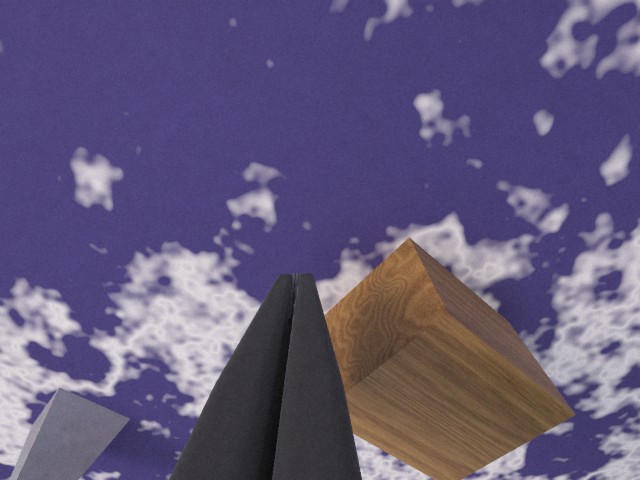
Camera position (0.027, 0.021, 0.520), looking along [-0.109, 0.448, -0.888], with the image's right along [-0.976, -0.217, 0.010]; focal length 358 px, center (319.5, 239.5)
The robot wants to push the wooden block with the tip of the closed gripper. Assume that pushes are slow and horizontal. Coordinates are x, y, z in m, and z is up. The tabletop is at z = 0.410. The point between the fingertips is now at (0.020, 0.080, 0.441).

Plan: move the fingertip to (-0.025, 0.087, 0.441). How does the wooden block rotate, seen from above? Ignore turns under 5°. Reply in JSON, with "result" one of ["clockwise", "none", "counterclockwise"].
{"result": "clockwise"}

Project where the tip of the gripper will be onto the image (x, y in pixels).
(443, 343)

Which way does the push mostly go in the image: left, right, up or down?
right

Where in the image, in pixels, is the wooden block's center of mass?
(428, 361)

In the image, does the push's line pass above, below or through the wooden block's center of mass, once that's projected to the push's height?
Above it

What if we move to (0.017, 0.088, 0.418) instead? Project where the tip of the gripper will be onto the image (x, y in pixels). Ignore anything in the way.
(303, 275)

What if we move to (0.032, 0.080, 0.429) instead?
(258, 267)

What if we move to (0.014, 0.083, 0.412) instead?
(315, 258)

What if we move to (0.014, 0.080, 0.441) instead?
(318, 302)

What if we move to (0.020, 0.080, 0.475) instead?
(289, 407)
